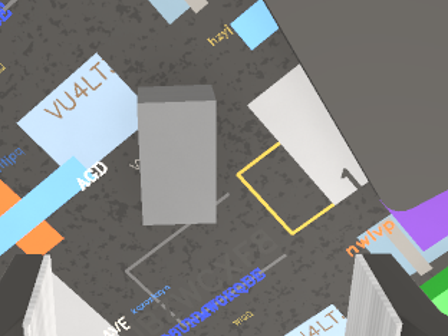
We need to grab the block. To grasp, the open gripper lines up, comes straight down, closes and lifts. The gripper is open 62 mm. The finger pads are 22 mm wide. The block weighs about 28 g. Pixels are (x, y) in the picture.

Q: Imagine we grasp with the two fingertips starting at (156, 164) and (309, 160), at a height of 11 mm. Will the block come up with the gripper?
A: No.
